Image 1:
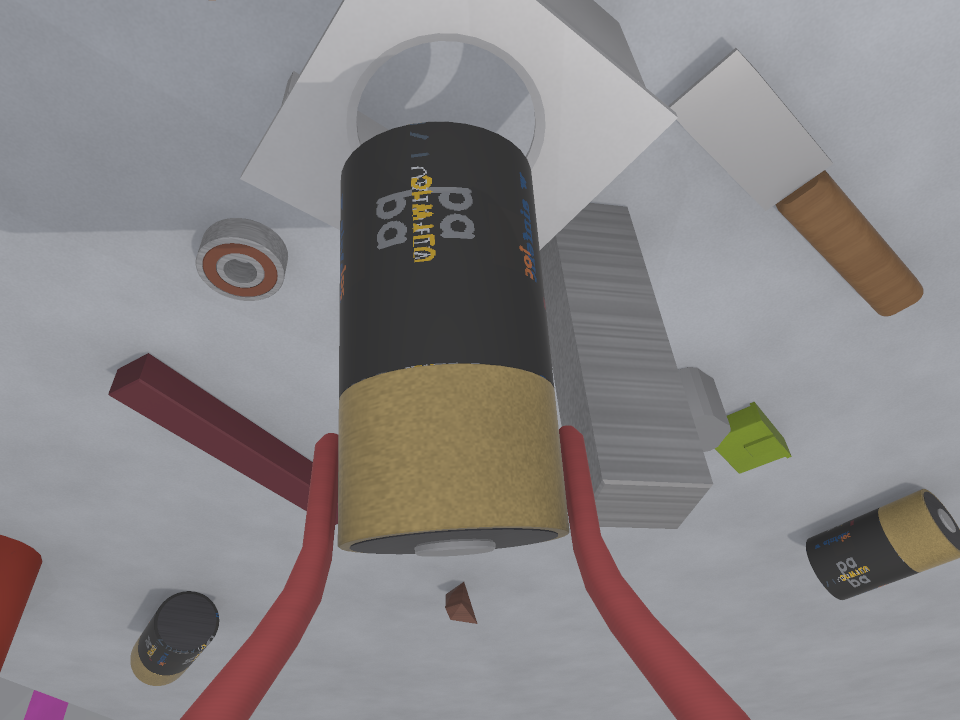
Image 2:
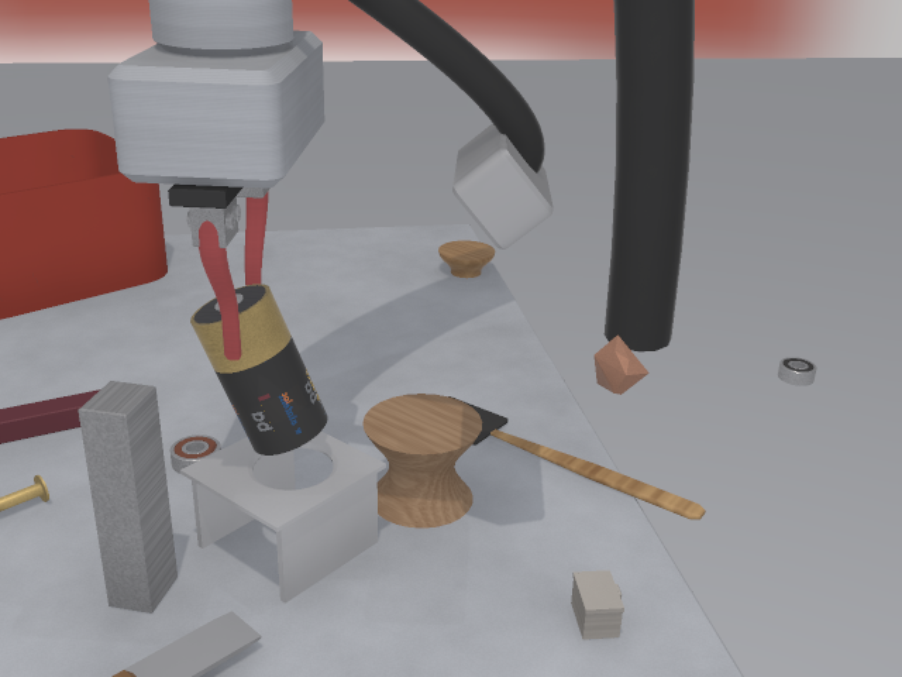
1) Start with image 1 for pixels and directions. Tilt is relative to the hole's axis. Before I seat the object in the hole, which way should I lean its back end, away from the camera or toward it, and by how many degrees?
Toward the camera, by 20 degrees.

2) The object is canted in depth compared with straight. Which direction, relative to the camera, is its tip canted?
Toward the camera

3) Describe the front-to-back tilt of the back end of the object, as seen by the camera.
Leaning away from the camera

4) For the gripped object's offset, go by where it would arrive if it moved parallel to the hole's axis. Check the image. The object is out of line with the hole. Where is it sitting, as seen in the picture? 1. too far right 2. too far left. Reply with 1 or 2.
2

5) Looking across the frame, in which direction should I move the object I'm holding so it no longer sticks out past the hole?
To the right.

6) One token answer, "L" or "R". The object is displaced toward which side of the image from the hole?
L

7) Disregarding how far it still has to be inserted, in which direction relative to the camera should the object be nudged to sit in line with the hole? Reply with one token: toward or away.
toward

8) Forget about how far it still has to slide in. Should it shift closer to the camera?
Yes

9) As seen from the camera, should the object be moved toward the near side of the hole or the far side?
near
